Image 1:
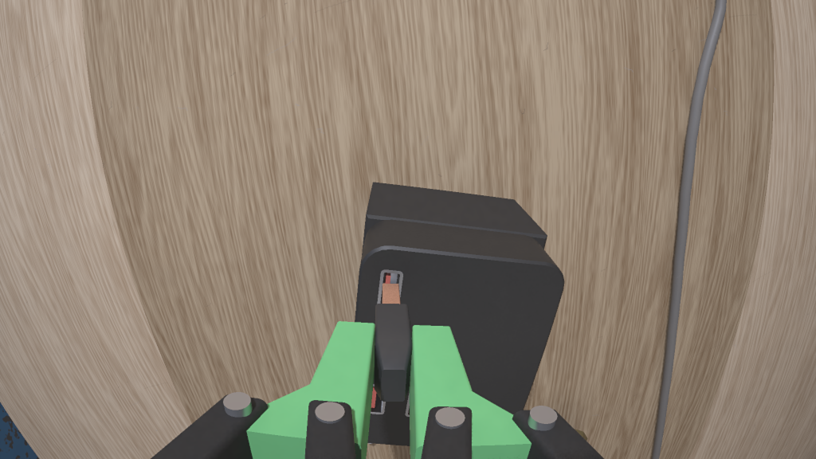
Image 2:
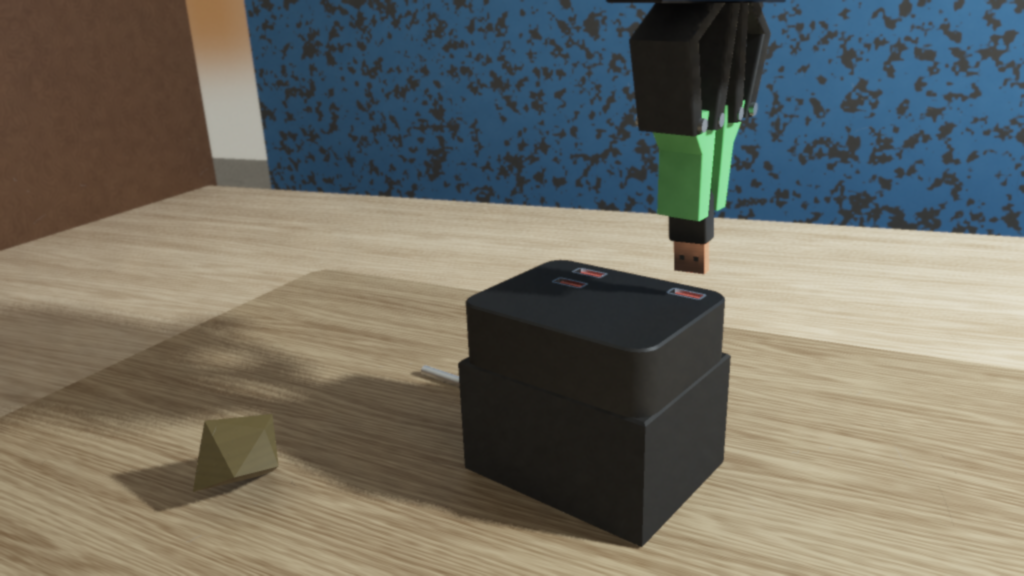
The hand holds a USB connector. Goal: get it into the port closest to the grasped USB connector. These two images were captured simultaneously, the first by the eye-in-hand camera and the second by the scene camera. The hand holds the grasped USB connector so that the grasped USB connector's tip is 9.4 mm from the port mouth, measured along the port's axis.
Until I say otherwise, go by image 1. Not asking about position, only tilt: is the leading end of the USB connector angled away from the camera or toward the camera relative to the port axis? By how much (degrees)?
3 degrees toward
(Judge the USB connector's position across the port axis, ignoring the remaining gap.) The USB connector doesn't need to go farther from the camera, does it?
Yes, it does.
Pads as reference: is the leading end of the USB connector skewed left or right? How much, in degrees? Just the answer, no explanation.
3 degrees left
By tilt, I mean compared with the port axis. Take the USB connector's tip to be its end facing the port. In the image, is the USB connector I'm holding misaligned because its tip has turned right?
No
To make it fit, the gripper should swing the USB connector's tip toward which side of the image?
Right
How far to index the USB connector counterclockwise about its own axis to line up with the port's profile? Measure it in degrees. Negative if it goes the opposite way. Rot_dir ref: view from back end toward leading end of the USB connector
-4
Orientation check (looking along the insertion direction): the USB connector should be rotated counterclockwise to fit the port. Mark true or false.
False
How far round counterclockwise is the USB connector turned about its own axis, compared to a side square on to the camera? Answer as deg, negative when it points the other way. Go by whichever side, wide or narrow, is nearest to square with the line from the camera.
-4
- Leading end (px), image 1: [389, 302]
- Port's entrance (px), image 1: [389, 291]
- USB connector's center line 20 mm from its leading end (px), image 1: [391, 345]
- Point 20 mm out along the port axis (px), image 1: [389, 327]
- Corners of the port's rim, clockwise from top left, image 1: [384, 272], [400, 274], [395, 310], [379, 308]
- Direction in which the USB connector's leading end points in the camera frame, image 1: [-0.06, -0.38, 0.92]
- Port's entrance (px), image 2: [686, 293]
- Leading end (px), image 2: [691, 270]
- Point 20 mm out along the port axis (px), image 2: [688, 242]
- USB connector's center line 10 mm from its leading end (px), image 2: [691, 245]
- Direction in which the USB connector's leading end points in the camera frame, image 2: [0.09, 0.93, 0.35]
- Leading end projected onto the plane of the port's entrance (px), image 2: [690, 294]
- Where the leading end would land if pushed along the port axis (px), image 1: [390, 286]
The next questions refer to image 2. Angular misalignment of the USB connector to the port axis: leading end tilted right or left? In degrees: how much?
3 degrees right
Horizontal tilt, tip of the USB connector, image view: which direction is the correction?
Left
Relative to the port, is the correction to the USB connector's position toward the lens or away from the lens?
Away from the lens
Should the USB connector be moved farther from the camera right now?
Yes
